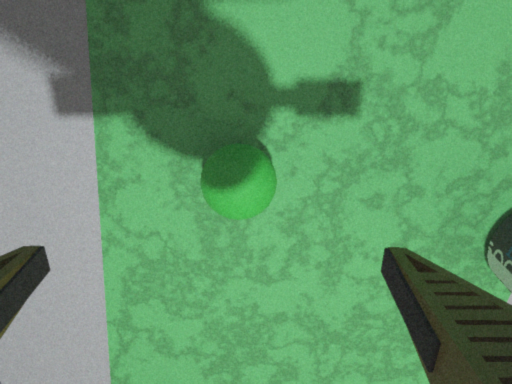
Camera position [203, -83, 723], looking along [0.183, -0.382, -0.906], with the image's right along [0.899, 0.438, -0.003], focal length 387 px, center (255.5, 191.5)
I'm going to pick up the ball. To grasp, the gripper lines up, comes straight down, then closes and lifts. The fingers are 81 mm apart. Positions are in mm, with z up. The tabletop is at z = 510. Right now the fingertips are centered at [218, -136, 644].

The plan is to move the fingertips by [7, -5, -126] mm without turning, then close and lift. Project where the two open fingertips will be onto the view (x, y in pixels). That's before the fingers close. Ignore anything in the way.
[171, 135] and [320, 136]

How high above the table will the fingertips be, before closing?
9 mm

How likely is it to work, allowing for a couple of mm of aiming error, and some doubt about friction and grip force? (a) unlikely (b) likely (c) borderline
a
